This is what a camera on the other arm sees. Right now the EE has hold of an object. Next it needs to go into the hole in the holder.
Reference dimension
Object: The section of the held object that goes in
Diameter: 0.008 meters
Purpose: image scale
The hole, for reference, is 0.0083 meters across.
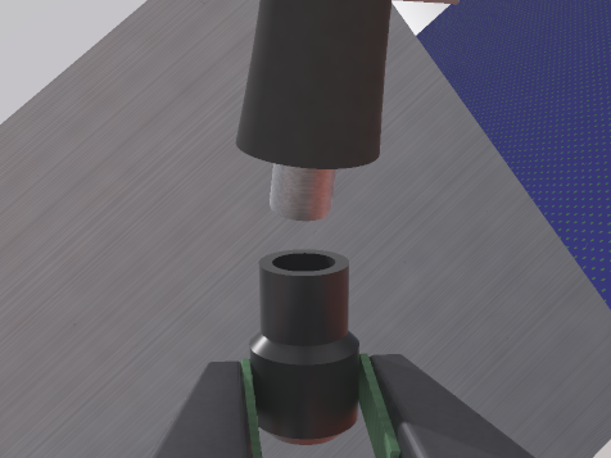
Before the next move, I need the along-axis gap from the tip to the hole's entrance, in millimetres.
7 mm
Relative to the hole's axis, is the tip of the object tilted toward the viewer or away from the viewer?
Away
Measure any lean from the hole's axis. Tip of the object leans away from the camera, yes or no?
Yes
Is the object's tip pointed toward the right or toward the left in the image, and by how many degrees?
Toward the left, 7°
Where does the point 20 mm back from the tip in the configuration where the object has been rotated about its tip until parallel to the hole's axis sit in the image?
x=299, y=49
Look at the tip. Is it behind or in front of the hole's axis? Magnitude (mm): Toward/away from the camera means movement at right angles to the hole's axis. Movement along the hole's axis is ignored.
Behind, 1 mm
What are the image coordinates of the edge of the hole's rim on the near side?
x=303, y=271
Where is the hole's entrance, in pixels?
x=303, y=262
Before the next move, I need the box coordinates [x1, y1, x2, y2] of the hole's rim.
[272, 253, 335, 271]
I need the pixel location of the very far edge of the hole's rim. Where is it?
x=303, y=253
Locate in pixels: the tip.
x=299, y=208
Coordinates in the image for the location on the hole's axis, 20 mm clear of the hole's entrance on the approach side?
x=303, y=107
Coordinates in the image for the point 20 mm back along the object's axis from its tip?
x=318, y=54
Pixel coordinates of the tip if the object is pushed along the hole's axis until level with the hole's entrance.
x=299, y=259
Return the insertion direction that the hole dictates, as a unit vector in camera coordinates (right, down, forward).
[0.04, 0.95, 0.31]
